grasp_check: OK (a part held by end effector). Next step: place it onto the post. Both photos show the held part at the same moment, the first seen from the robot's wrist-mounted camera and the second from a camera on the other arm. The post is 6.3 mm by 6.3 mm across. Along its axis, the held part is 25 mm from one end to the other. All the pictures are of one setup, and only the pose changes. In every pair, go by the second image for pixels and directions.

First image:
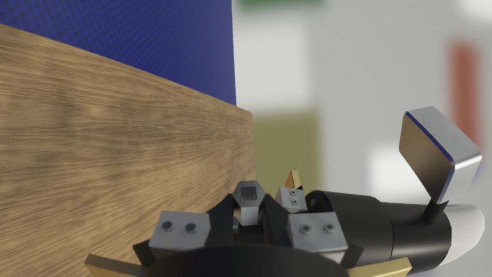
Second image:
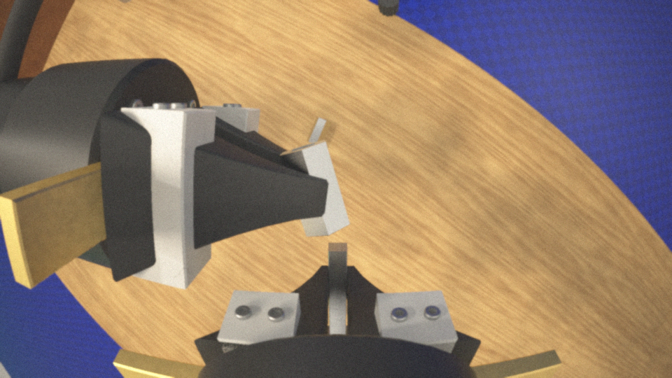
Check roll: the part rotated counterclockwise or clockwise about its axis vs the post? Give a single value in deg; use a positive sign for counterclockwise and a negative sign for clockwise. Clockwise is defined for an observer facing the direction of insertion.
4
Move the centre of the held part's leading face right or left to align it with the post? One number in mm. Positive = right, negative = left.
3.0
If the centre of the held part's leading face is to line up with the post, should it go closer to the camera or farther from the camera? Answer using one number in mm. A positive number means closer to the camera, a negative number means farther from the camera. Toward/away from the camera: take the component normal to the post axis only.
-8.0
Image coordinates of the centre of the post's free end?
[337, 246]
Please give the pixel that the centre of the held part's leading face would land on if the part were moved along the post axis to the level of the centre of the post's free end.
[328, 259]

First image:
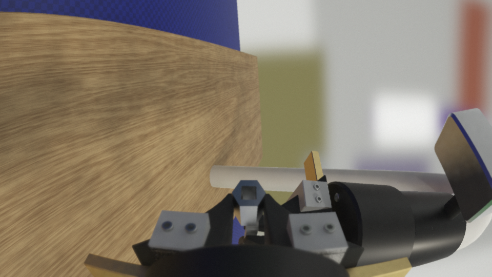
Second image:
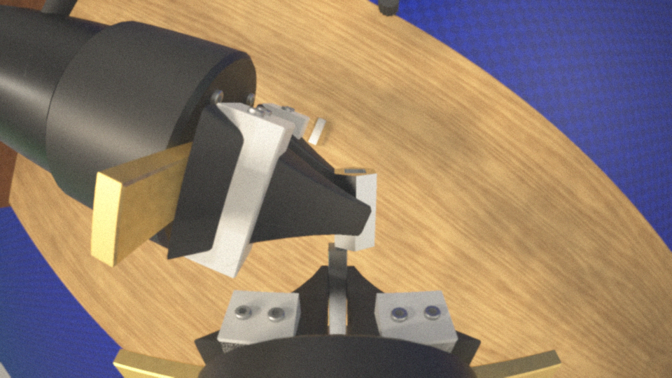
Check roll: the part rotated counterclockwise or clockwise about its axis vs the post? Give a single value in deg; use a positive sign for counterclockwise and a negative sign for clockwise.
0
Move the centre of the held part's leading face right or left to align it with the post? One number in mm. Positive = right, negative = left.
-5.4
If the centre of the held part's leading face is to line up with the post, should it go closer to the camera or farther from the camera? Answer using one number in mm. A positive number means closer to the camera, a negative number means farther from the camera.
2.2
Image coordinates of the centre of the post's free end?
[337, 246]
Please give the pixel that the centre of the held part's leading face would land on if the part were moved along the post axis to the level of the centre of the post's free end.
[354, 243]

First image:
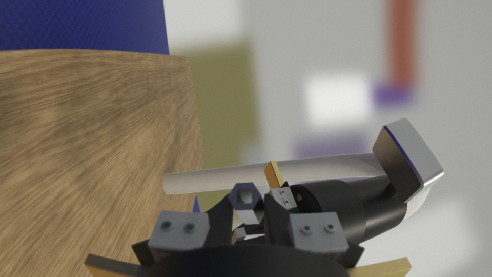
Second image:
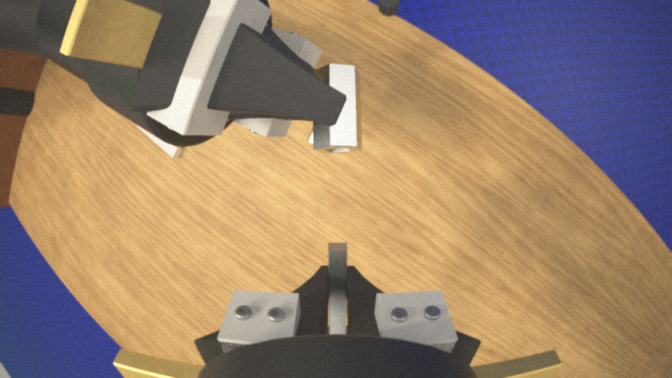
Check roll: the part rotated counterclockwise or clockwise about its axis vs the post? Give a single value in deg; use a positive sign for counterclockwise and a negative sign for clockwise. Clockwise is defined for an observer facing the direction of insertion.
-16
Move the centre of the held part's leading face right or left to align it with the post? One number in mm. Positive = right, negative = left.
0.0
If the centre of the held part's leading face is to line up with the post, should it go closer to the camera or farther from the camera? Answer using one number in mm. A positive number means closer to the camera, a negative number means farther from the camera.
-1.6
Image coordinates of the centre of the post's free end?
[337, 246]
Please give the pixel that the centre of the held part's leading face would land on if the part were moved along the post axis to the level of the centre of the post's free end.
[337, 249]

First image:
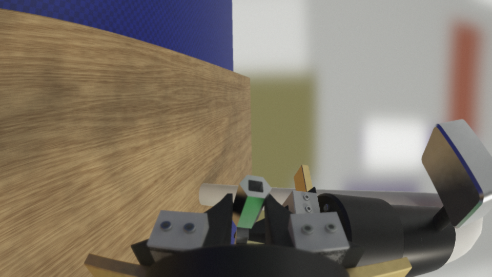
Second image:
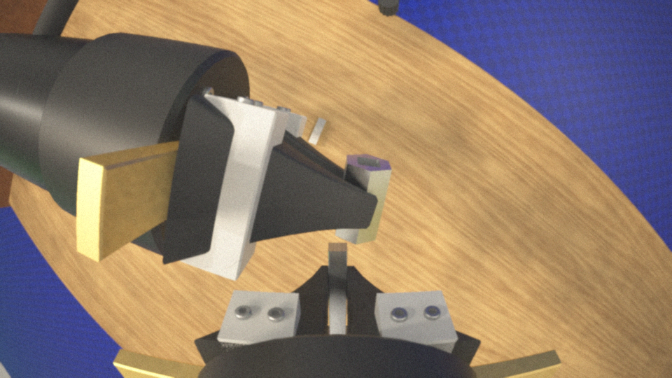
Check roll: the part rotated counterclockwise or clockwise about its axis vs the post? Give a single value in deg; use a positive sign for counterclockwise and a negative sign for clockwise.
0
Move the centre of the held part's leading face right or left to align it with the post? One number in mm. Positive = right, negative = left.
-5.6
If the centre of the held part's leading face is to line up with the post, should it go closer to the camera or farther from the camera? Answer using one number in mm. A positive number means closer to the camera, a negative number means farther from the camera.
0.2
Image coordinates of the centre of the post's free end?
[337, 246]
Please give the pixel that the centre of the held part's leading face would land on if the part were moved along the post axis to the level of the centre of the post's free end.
[354, 246]

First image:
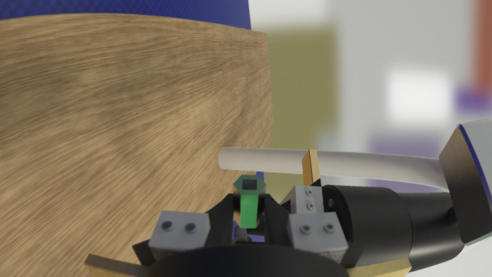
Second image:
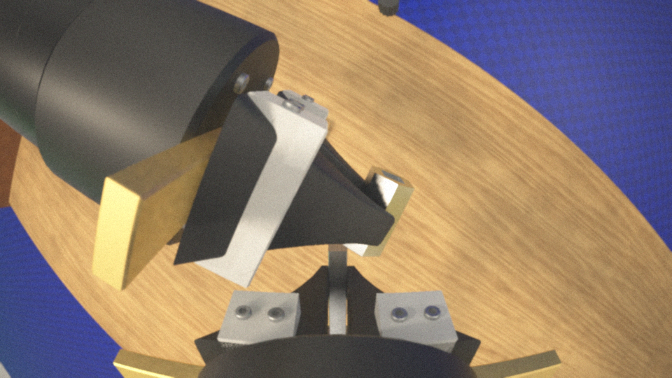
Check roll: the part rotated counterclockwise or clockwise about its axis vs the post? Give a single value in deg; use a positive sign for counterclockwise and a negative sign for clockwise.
1
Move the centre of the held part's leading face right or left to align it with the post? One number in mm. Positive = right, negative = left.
-7.1
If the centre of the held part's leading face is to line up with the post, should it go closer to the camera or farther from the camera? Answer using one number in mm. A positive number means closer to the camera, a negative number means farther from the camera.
-3.5
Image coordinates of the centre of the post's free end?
[337, 246]
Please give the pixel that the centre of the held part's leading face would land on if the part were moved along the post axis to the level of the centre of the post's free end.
[359, 252]

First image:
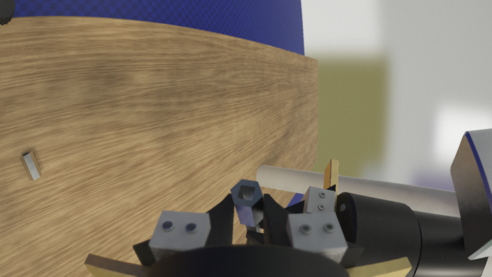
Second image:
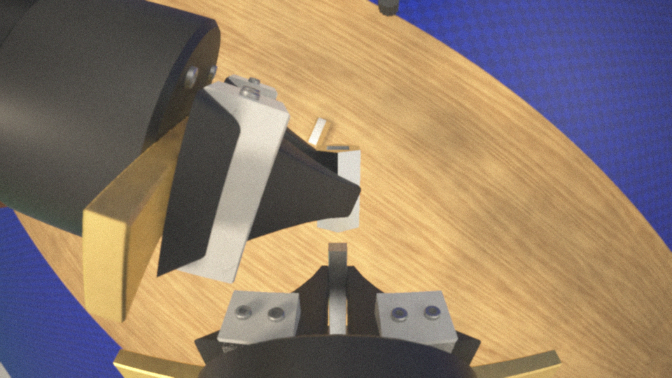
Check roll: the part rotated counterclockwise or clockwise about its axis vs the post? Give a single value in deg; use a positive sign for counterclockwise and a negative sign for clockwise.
0
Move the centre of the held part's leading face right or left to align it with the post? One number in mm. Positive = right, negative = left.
-0.1
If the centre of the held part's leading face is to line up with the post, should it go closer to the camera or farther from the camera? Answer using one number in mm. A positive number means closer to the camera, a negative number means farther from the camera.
0.1
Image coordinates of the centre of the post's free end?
[337, 246]
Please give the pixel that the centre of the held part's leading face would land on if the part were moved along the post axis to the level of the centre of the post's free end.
[338, 246]
